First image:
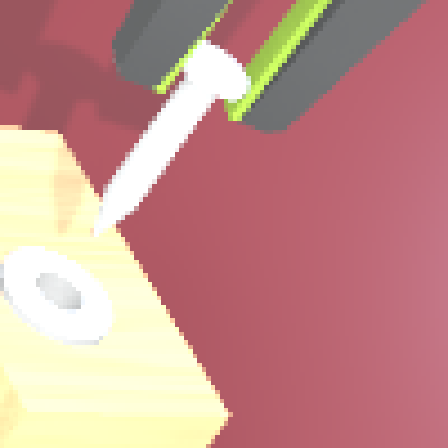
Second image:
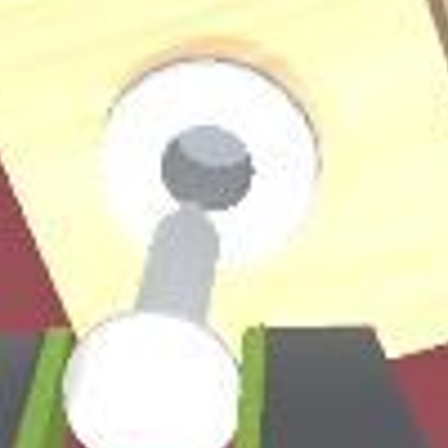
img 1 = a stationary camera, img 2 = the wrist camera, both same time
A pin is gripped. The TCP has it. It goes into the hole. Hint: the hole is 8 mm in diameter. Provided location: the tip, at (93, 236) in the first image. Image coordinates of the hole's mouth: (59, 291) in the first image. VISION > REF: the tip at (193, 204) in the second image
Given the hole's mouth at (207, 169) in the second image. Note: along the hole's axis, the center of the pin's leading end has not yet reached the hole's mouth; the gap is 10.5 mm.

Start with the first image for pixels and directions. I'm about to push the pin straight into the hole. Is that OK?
Yes. It's lined up and straight, so slide it straight in.
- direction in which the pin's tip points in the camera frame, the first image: [-0.55, 0.75, 0.37]
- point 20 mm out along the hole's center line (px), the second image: (186, 260)
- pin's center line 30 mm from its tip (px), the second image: (159, 367)
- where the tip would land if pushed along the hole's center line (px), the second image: (204, 159)
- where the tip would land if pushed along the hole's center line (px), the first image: (57, 287)

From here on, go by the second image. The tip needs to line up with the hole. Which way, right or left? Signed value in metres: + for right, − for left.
+0.0004
